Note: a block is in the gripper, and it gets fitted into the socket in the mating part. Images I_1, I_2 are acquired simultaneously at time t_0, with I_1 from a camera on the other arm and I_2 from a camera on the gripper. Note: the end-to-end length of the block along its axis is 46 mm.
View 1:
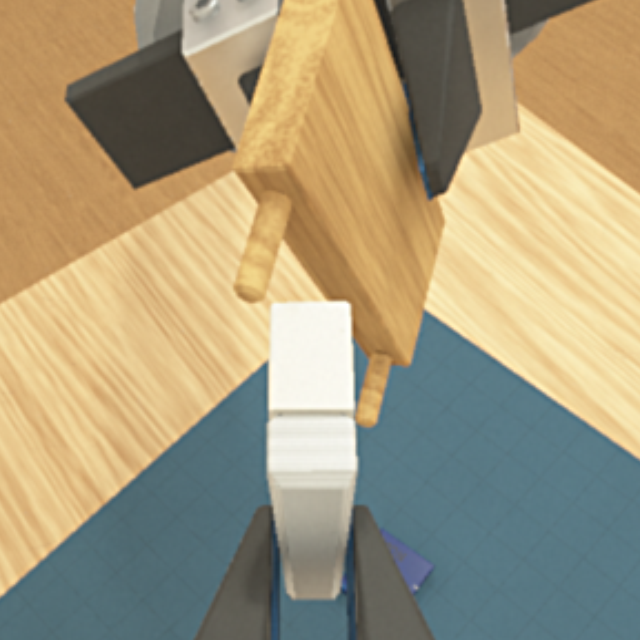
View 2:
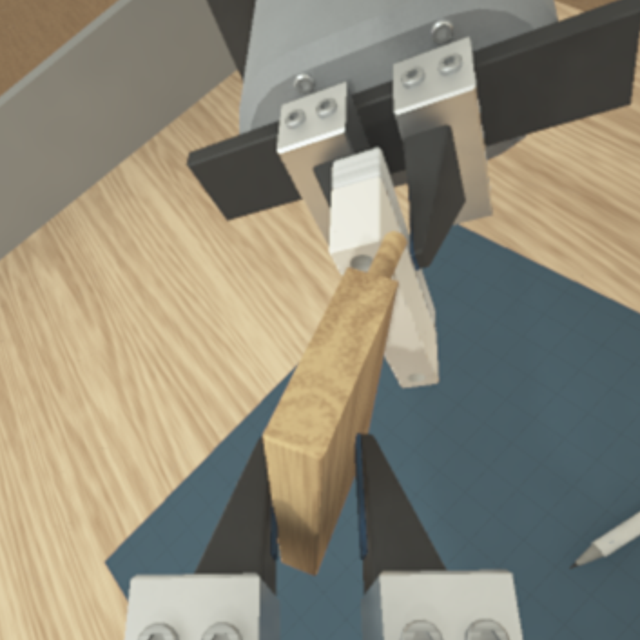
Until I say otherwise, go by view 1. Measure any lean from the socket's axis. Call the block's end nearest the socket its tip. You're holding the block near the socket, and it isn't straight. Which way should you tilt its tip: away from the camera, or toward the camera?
toward
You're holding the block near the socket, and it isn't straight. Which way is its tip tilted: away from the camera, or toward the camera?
away
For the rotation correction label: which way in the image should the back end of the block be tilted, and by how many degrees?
Left, 15.2°
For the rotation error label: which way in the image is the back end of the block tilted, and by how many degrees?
Right, 15.2°
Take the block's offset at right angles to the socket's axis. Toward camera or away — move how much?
6.5 mm away from the camera.
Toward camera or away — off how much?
6.5 mm toward the camera.
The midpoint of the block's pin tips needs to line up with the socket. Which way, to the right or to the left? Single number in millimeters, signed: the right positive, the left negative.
-1.1
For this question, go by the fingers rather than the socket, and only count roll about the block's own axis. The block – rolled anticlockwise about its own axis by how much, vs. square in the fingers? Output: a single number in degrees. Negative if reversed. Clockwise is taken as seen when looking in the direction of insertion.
-1.6
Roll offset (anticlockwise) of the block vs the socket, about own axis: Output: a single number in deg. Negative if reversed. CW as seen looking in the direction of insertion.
-21.2
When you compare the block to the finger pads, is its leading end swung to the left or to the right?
Left
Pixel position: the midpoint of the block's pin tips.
(317, 373)
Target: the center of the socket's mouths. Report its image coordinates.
(311, 412)
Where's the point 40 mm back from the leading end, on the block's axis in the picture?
(379, 146)
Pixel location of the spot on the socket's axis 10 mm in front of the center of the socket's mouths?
(310, 359)
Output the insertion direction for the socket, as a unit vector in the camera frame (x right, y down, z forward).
[0.01, 0.92, -0.39]
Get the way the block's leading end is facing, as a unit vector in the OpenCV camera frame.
[-0.25, 0.95, -0.17]
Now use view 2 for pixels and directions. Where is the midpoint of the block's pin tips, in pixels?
(380, 326)
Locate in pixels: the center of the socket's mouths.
(393, 329)
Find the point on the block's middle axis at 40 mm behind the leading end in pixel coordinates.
(308, 494)
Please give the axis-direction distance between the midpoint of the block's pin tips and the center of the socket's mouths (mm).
3.1 mm
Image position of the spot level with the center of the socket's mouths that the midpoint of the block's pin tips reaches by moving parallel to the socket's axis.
(380, 313)
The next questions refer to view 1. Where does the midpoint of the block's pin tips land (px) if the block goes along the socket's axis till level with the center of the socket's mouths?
(318, 391)
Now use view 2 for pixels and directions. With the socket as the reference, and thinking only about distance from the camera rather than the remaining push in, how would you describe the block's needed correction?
Further from the camera
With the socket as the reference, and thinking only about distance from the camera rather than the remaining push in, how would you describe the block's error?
Closer to the camera than the target
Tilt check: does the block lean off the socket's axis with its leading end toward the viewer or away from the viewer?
Away
